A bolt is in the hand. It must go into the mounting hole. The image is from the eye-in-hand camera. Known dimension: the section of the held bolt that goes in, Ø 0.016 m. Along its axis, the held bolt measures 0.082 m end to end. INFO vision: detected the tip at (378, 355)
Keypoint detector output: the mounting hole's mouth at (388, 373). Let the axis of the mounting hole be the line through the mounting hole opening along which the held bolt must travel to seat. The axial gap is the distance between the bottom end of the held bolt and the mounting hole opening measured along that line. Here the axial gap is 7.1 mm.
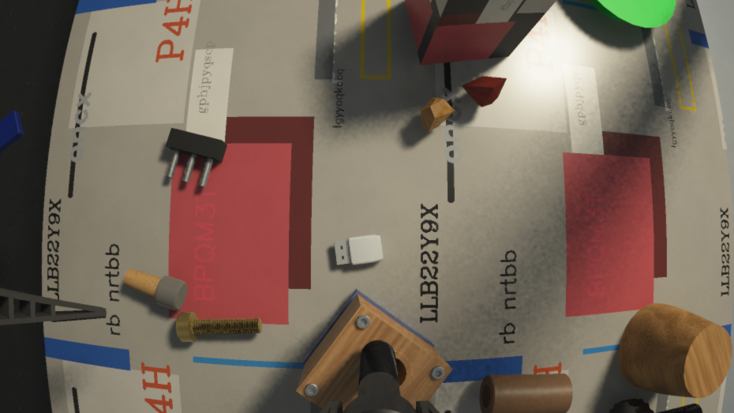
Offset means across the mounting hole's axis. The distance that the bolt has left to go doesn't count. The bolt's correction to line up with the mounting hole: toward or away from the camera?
Away
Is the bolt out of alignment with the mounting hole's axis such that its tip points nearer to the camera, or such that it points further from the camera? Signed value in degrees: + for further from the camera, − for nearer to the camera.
-4.3
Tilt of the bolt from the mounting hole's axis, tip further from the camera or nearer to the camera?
nearer
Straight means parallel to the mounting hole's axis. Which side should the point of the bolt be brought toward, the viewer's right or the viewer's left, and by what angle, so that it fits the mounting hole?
The viewer's left, 5.5°
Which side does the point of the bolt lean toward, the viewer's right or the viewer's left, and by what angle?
The viewer's right, 5.5°
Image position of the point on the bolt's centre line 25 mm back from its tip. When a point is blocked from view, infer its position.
(378, 375)
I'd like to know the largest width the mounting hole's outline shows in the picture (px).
36
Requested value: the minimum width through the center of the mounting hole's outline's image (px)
34
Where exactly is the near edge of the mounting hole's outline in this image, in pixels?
(382, 357)
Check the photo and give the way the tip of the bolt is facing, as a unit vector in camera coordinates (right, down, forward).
[0.00, 0.00, 1.00]
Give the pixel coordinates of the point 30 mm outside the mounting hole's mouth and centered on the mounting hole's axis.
(395, 393)
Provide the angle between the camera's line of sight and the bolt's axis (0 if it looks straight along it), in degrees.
19.6
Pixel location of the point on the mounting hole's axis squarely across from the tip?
(389, 377)
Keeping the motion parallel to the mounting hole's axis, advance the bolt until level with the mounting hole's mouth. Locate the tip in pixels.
(376, 351)
